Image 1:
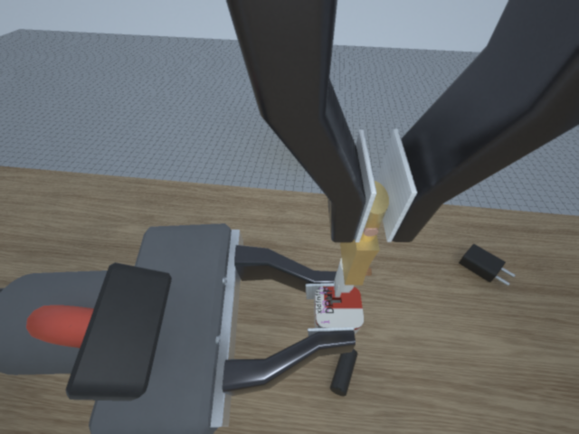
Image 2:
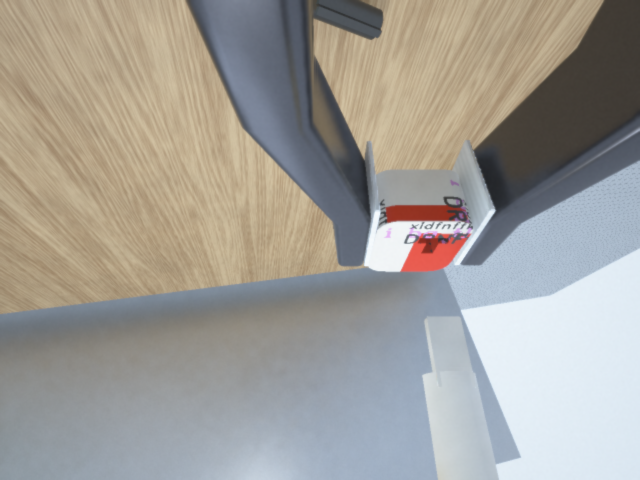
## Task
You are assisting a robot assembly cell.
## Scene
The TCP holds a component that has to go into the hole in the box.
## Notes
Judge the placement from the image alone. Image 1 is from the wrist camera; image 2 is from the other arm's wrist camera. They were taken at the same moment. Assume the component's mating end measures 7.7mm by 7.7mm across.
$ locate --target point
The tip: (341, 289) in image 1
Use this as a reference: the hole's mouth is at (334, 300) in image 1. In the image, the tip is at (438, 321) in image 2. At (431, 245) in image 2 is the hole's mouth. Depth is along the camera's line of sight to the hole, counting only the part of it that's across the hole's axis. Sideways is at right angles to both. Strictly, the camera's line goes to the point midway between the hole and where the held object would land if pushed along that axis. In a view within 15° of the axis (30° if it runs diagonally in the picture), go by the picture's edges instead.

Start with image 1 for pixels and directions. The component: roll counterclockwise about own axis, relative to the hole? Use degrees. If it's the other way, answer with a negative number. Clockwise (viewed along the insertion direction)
0
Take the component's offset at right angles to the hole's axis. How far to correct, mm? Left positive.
2 mm
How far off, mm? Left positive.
-2 mm
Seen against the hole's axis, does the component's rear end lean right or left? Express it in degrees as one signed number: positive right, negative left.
0
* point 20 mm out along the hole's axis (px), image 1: (338, 287)
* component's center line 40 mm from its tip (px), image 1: (353, 254)
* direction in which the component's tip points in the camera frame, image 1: [0.01, 0.56, 0.83]
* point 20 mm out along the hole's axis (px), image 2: (445, 319)
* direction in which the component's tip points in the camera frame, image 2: [0.00, -0.85, 0.52]
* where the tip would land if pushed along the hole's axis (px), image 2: (424, 248)
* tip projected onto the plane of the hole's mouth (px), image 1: (337, 302)
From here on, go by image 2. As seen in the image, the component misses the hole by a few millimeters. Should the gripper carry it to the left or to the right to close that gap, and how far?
To the right, 2 mm
